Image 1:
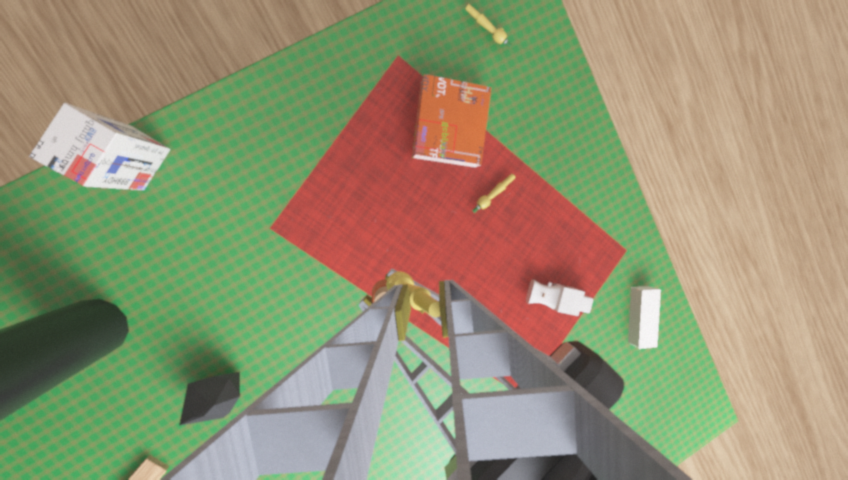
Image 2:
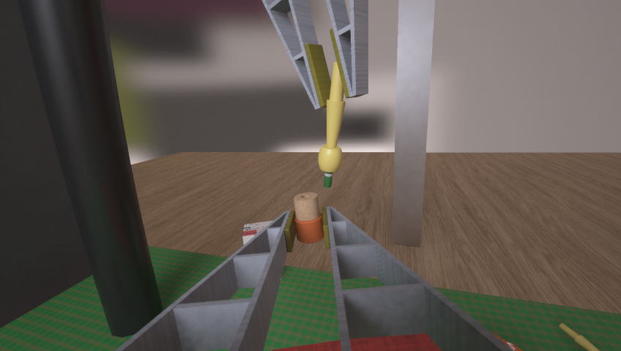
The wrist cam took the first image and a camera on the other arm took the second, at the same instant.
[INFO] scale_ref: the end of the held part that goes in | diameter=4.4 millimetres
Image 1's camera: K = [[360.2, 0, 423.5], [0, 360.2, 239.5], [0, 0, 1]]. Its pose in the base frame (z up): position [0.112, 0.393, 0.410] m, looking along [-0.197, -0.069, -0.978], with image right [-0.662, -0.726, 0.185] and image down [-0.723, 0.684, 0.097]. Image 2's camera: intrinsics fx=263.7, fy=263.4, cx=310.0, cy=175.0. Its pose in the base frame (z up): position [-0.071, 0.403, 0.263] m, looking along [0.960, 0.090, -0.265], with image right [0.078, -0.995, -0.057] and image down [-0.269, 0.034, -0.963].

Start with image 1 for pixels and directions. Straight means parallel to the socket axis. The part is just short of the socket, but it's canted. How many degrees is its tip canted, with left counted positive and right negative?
+13°
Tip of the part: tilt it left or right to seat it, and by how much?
Right by 13°
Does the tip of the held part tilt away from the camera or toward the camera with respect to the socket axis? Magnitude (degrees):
Away, 1 degree
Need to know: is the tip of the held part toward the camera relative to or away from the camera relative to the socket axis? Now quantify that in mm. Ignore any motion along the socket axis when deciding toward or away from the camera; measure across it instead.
Toward, 14 mm
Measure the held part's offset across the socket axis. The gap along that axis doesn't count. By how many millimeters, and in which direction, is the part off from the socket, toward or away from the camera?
14 mm toward the camera
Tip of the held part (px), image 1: (391, 278)
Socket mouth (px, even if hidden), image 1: (385, 303)
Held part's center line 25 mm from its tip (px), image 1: (405, 288)
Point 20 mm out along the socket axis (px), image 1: (387, 315)
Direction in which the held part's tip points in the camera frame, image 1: [-0.35, -0.08, 0.93]
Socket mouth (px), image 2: (305, 196)
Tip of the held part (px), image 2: (327, 186)
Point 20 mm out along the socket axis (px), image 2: (300, 160)
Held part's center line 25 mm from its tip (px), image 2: (331, 143)
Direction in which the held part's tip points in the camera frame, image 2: [-0.07, 0.92, 0.38]
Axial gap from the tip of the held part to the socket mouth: 2 mm
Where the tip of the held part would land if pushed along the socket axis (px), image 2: (327, 189)
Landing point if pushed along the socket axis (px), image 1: (391, 277)
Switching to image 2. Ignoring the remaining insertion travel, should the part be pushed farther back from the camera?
No.
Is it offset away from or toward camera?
Away
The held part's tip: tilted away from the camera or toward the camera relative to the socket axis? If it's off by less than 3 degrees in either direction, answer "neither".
Away
